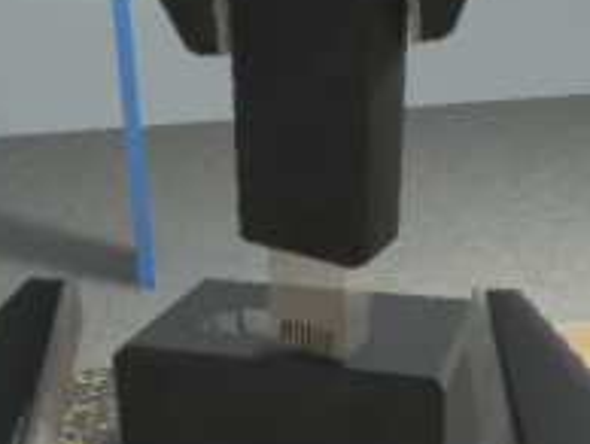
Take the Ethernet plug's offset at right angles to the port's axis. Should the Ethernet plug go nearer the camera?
No
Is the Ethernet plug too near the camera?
Yes
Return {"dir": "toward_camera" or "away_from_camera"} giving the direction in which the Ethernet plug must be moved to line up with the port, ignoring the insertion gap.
{"dir": "away_from_camera"}
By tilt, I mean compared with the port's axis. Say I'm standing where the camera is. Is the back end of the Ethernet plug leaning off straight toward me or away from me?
Toward
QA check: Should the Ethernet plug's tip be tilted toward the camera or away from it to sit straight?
The tip should be tilted 9° toward the camera.
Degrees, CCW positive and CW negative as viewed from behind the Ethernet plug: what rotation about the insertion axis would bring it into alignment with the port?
13°
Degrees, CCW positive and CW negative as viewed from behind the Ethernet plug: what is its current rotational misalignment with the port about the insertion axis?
-13°
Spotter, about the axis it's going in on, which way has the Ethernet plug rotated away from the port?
Clockwise
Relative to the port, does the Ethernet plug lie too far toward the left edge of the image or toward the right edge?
It lies too far toward the right edge.
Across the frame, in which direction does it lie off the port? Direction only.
right
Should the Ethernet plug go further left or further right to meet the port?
left
